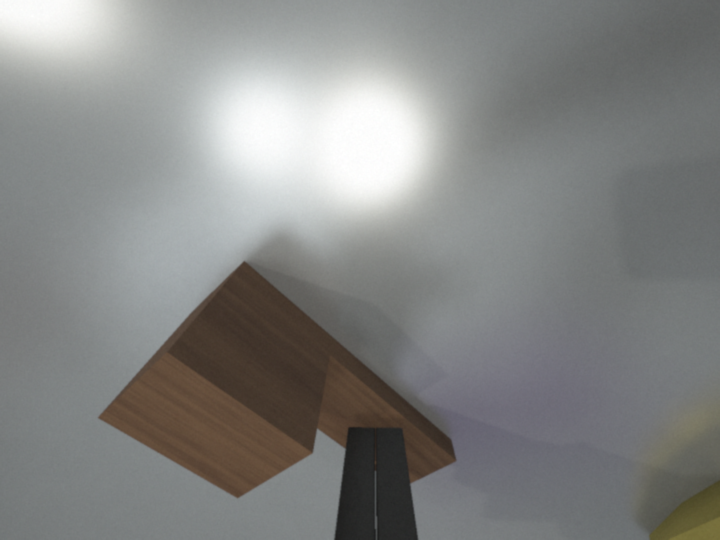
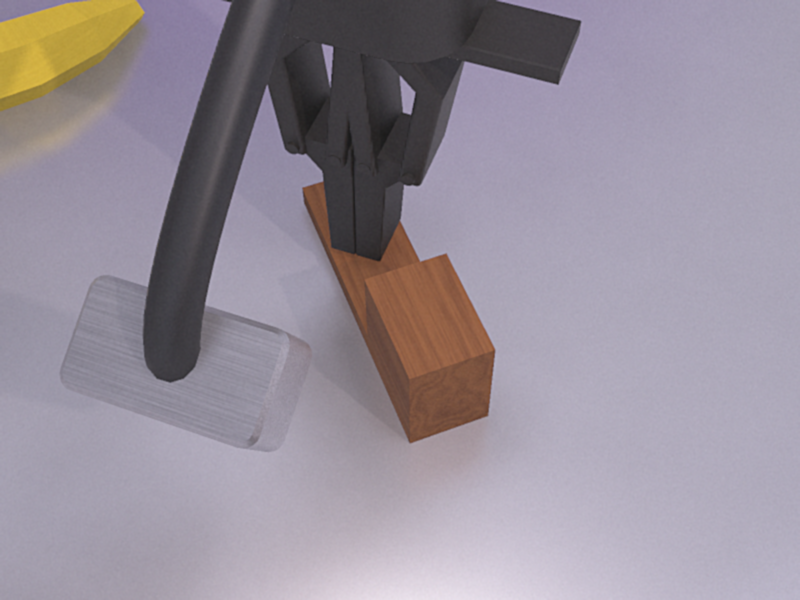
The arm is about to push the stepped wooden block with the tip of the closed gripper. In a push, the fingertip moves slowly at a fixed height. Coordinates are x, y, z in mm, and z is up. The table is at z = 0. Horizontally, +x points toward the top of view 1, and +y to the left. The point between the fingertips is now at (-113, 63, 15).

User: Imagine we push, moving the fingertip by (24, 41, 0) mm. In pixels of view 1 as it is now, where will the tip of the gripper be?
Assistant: (254, 395)

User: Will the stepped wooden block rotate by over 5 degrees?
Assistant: Yes.
